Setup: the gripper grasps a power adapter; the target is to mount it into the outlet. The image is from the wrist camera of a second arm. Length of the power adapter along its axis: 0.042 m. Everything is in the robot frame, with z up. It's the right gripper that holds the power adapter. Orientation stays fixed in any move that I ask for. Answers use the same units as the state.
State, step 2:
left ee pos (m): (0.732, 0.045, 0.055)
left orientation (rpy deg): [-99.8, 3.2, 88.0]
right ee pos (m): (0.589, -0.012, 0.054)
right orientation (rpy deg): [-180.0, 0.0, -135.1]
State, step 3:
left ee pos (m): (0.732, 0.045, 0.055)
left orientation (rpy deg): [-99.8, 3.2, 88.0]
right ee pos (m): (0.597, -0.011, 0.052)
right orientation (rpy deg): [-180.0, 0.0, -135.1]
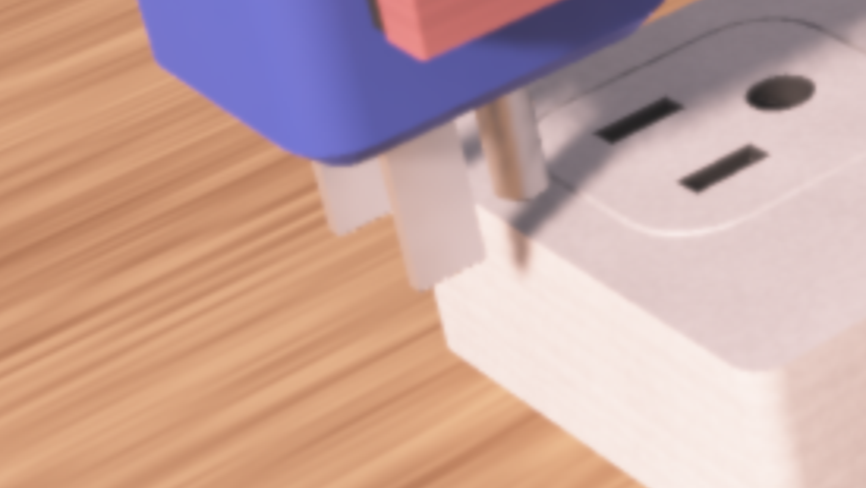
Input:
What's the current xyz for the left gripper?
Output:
(0.732, 0.045, 0.055)
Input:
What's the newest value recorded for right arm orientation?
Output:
[-180.0, 0.0, -135.1]
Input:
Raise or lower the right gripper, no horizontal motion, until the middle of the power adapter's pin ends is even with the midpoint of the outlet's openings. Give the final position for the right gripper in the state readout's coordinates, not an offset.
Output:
(0.597, -0.011, 0.051)
